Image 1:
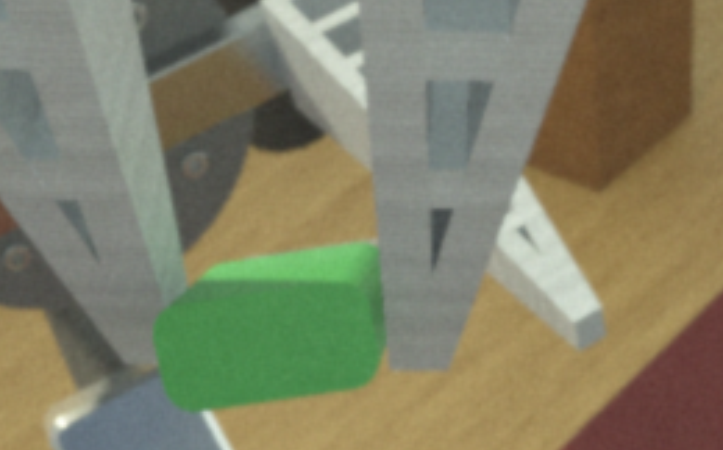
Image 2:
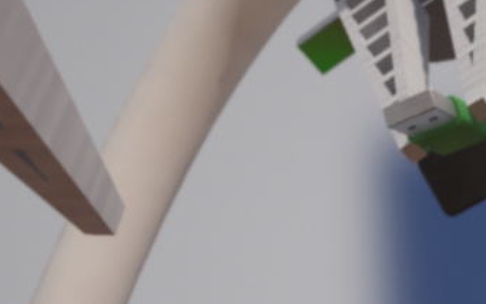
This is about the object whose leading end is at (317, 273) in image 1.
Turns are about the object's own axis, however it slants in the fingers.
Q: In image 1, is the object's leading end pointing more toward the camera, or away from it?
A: Away
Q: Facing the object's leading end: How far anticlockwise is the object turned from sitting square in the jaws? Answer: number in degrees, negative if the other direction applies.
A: -9.8
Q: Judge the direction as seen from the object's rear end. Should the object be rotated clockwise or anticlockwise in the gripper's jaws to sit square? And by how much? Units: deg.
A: Clockwise, 9.8°
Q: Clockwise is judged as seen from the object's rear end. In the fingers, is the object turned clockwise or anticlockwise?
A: Anticlockwise
